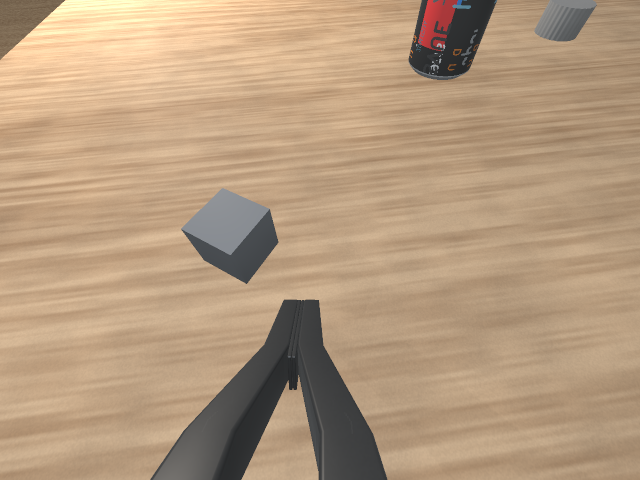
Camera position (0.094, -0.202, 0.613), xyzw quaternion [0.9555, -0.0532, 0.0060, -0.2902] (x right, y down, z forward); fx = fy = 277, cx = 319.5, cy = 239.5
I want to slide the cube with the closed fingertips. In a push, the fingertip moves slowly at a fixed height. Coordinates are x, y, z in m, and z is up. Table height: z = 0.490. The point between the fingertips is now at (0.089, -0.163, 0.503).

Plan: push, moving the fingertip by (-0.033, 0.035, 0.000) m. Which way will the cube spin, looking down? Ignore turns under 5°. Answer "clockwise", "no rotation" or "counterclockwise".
clockwise

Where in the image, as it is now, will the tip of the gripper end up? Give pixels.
(226, 248)
